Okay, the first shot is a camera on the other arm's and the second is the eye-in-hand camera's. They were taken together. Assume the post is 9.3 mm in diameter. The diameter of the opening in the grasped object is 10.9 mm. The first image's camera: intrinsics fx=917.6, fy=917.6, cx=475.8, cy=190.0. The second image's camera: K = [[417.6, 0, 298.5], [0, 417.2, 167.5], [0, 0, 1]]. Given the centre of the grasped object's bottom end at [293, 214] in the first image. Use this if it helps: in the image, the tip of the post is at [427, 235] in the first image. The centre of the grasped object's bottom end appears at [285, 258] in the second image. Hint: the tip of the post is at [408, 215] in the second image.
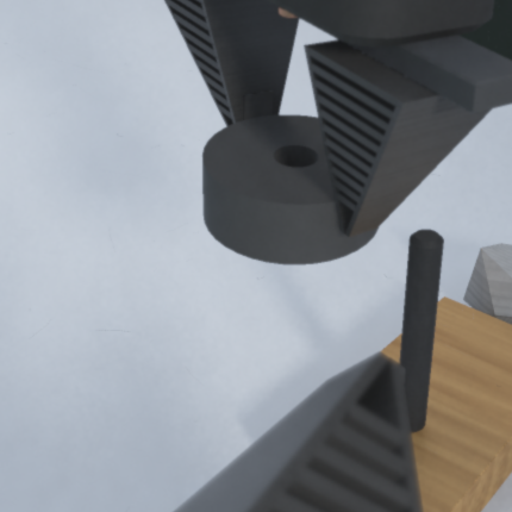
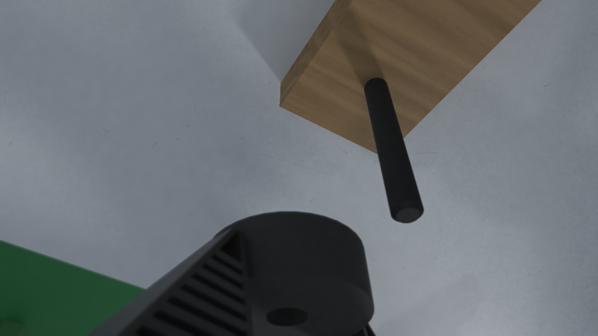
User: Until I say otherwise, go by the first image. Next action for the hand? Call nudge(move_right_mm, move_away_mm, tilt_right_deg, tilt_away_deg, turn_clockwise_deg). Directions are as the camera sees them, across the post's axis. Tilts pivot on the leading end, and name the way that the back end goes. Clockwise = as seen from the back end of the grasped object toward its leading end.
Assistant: nudge(34.6, 6.3, -2, 3, 0)
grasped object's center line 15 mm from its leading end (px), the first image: [295, 162]
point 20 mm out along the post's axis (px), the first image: [433, 168]
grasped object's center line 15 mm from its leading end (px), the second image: [286, 310]
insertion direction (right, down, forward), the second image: [0.00, -0.69, 0.73]
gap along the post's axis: 8 mm
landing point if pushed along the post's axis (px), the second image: [286, 235]
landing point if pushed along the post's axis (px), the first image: [293, 241]

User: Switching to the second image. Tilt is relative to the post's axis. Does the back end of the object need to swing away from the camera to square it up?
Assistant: No

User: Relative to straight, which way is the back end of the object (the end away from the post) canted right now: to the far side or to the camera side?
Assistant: Far side

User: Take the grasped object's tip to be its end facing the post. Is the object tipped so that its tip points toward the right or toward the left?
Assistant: Its tip points toward the left.

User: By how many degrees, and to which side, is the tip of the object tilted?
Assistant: 1.6° to the left
